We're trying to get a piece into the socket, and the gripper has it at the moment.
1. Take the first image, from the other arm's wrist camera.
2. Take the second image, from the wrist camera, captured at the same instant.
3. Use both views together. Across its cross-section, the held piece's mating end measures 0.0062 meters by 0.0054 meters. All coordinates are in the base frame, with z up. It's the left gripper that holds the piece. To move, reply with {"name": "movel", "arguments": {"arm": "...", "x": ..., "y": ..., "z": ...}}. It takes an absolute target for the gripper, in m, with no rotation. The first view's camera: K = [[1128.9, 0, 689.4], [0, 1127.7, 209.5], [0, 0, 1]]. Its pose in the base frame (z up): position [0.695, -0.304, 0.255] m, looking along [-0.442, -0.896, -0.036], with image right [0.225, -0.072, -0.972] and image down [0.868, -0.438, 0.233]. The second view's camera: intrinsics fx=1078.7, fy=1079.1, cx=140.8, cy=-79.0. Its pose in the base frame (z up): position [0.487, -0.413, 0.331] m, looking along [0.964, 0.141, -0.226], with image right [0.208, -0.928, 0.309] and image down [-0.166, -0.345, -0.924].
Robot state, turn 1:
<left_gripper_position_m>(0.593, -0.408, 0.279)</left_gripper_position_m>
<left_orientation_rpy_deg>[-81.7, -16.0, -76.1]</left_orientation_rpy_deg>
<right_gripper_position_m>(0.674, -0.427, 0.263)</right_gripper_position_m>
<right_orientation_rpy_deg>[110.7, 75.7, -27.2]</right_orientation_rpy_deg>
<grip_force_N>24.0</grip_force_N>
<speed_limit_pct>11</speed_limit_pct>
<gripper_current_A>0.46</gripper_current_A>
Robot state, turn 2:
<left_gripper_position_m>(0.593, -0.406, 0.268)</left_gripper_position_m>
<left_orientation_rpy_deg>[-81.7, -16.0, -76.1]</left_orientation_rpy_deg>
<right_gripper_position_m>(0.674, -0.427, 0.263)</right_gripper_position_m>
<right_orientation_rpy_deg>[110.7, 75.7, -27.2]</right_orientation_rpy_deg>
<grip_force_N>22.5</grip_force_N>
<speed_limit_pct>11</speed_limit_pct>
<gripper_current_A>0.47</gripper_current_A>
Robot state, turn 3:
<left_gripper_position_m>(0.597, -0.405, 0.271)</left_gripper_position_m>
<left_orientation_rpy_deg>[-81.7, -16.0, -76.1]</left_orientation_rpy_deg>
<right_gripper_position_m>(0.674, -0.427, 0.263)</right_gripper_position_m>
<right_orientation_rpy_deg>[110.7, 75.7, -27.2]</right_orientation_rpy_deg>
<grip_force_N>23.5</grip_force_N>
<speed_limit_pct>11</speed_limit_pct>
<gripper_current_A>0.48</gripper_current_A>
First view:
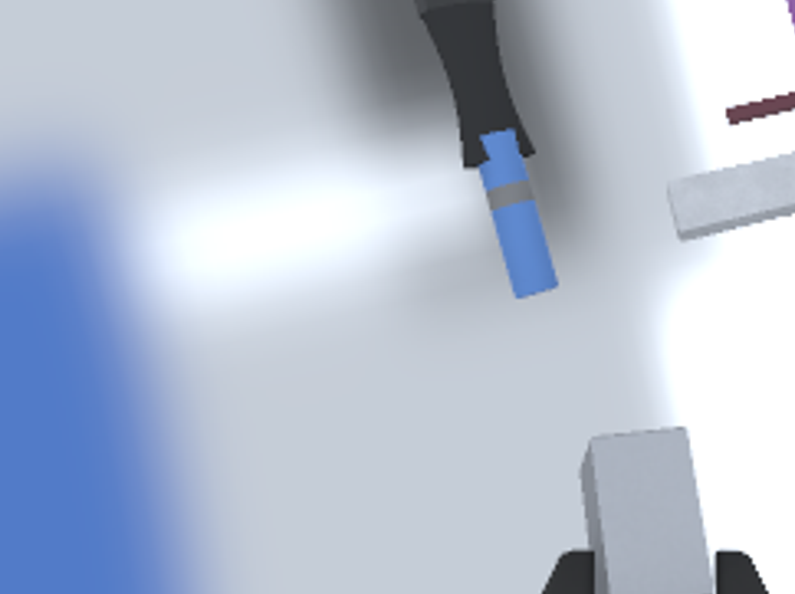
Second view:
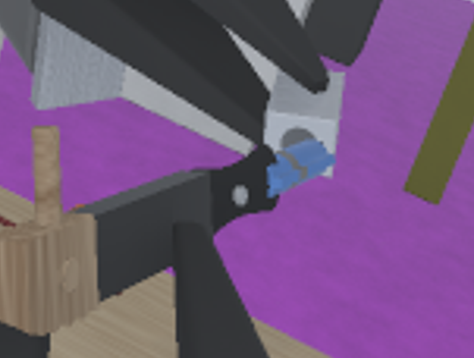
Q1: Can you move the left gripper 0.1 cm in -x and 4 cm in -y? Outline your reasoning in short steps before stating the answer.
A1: Now at (0.597, -0.405, 0.271)
Move by (-0.001, -0.040, 0.000)
x: 0.597 - 0.001 = 0.596
y: -0.405 - 0.040 = -0.445
z: 0.271 + 0.000 = 0.271
Answer: {"name": "movel", "arguments": {"arm": "left", "x": 0.596, "y": -0.445, "z": 0.271}}
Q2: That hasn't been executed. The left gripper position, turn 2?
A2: (0.593, -0.406, 0.268)
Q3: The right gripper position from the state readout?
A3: (0.674, -0.427, 0.263)
